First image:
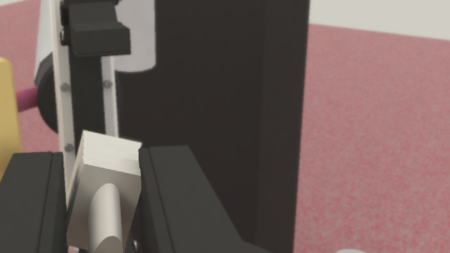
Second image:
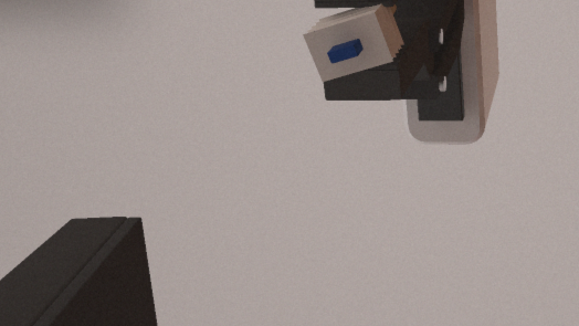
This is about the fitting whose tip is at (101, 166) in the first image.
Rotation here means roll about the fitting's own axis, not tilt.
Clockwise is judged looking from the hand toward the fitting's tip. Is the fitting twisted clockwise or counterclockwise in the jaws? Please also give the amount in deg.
clockwise, 15.9°
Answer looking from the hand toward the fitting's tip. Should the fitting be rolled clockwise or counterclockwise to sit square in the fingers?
counterclockwise
